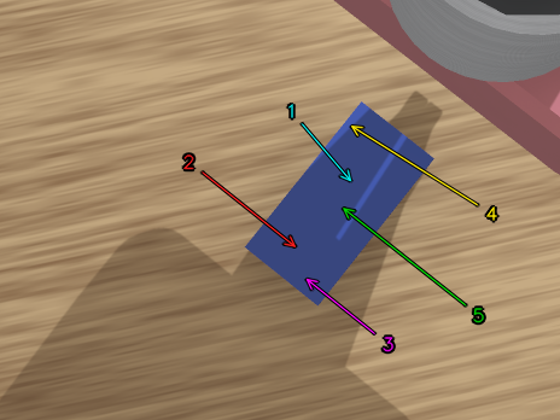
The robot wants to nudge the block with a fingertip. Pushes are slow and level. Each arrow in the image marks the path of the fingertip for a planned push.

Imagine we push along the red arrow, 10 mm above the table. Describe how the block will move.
It slides, and turns counterclockwise by about 30° (seen from above).
